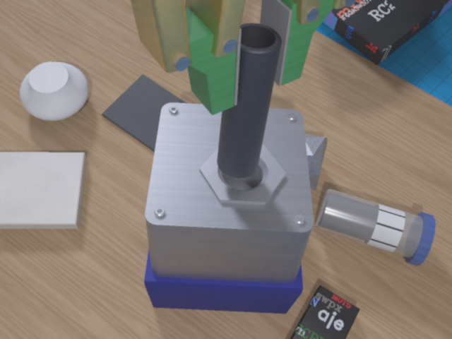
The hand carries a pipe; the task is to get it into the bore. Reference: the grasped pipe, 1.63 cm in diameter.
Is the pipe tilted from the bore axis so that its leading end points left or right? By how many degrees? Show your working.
Leading end at (237, 162)
50 mm back along its center line: (252, 56)
If it were straight, that would be at (248, 59)
The difference has a component of 3.9 px right
At about 3.14 px/mm, that's 3.9 / 3.14 = 1.2 mm
Its back end leans asin(1.2 / 50) = 1° that way, so its leading end points left
Answer: 1° left

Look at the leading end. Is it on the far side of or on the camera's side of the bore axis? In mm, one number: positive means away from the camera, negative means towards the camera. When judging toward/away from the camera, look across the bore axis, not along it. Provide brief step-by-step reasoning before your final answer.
Leading end at (237, 162), bore at (243, 170)
Gap along the axis ≈ 6.8 mm
Pushed straight in, it lands at (236, 173)
Its miss has a component of 3.5 px towards the camera
Scale that way ≈ 1.9 px/mm
Offset = 3.5 / 1.9 = 1.8 mm
Answer: -1.8

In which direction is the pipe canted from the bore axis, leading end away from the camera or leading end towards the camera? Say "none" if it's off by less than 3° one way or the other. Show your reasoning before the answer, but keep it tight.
Leading end at (237, 162)
50 mm back along its center line: (252, 56)
If it were straight, that would be at (248, 59)
The difference has a component of 3.9 px away from the camera
At about 1.95 px/mm, that's 3.9 / 1.95 = 2.0 mm
Its back end leans asin(2.0 / 50) = 2° that way, so its leading end points towards the camera
Answer: none

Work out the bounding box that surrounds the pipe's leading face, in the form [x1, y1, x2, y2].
[217, 147, 258, 178]

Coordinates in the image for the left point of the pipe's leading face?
(217, 159)

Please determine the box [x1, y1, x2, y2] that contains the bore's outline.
[222, 155, 263, 187]

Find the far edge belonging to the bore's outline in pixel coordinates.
(244, 155)

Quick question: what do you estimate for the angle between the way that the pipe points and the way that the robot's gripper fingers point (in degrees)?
5

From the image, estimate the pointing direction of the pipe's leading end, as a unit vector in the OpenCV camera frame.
[-0.08, 0.67, 0.74]
